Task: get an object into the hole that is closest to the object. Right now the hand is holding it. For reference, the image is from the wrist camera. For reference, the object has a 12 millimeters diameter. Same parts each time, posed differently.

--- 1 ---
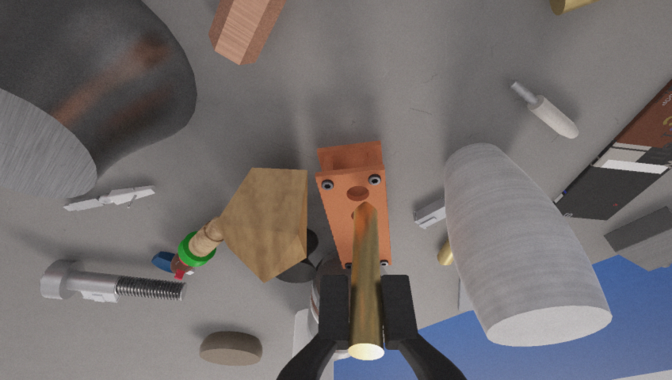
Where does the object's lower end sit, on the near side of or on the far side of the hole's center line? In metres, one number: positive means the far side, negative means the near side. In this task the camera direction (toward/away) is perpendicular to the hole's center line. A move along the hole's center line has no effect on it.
0.0027
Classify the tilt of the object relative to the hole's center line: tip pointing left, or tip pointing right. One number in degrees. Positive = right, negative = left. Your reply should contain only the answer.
3
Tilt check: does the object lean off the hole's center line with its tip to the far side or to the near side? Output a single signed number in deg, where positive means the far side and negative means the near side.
8
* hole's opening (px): (357,193)

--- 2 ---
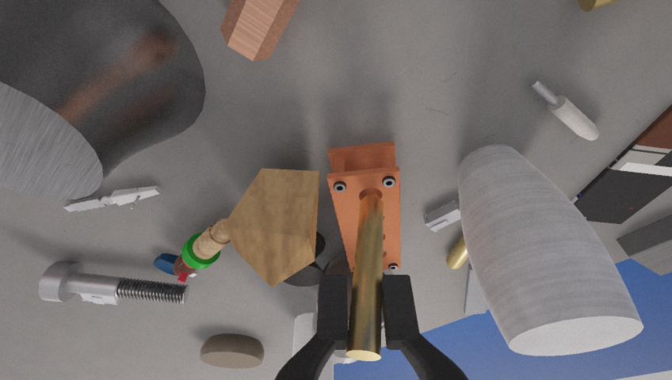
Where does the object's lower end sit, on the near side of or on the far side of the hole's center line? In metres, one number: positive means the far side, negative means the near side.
-0.0018
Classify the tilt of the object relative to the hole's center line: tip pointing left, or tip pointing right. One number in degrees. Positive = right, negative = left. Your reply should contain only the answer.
6
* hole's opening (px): (370,195)
